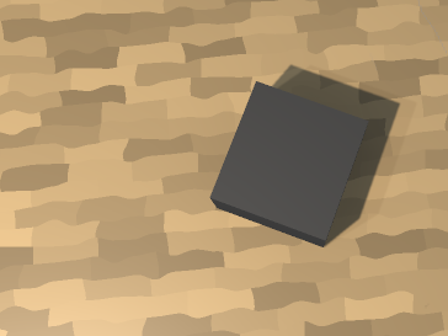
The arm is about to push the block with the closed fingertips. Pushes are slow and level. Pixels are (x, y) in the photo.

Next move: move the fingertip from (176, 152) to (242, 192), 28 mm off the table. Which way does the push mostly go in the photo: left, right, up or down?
right

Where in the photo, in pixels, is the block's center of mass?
(290, 165)

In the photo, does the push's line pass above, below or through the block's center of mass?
Below it

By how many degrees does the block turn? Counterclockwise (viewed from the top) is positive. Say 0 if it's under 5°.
25
